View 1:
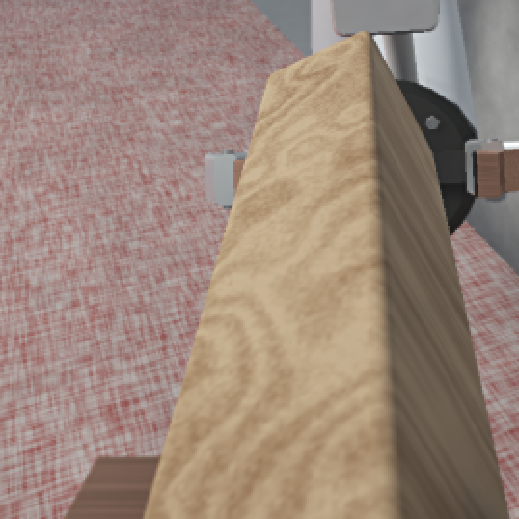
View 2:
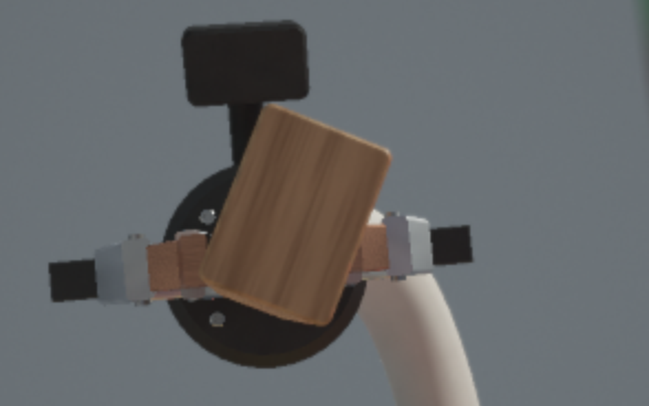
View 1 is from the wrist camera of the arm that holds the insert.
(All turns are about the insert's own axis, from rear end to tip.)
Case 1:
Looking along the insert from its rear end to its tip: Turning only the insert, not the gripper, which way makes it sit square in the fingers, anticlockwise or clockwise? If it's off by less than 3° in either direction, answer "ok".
Clockwise
